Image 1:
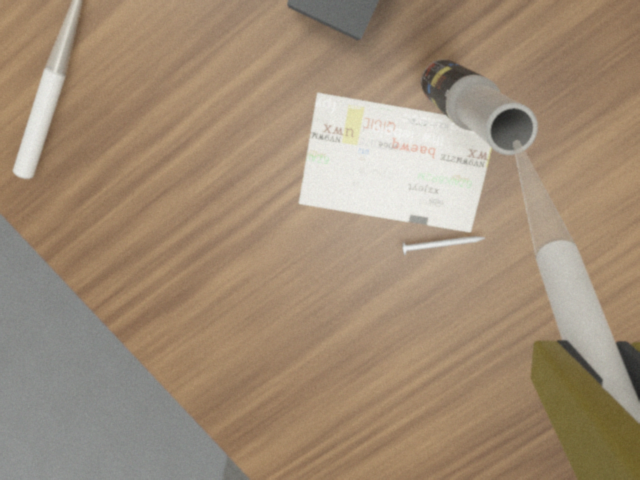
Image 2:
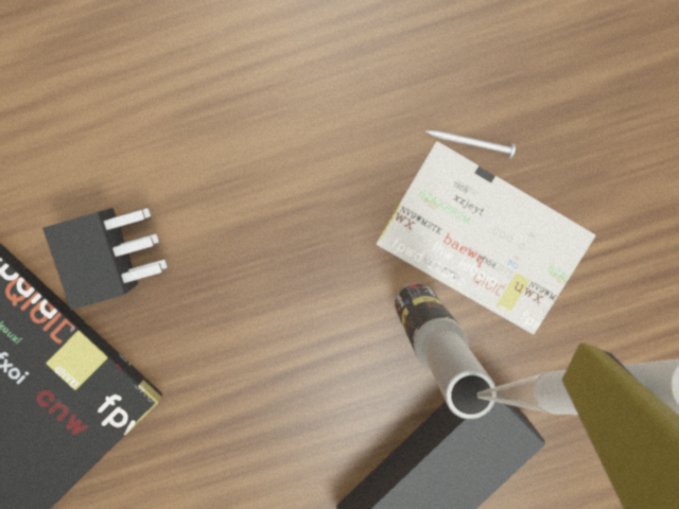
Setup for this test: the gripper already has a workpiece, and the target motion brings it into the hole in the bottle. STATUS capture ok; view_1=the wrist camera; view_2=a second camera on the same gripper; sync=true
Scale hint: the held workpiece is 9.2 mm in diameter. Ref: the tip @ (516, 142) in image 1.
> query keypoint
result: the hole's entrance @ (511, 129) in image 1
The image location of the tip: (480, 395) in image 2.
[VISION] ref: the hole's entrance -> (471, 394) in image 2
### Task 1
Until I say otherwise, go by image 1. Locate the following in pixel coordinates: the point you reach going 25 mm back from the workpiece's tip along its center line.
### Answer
(535, 195)
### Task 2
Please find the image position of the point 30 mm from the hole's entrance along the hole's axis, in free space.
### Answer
(541, 150)
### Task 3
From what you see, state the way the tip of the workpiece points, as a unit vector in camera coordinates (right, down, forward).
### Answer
[0.02, -0.64, 0.77]
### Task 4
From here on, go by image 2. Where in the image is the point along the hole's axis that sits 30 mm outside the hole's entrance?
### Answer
(494, 433)
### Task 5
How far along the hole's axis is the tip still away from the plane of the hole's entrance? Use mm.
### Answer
7.0 mm
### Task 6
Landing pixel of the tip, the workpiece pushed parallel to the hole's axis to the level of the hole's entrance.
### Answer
(475, 387)
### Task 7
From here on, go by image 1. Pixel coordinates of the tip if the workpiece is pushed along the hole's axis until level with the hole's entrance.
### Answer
(510, 138)
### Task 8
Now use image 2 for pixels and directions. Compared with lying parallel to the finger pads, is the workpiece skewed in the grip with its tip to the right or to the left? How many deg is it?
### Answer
0°
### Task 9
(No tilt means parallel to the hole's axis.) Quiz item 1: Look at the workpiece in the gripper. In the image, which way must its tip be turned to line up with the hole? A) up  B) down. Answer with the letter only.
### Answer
A
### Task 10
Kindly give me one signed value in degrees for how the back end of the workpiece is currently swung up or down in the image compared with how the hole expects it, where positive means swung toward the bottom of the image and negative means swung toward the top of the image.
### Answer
-19°
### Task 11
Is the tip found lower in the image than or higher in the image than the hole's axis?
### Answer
higher
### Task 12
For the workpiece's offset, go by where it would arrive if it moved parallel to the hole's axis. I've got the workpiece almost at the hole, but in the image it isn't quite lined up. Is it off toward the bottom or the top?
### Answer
top
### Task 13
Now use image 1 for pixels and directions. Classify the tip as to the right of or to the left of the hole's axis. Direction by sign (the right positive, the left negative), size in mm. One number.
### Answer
-0.2
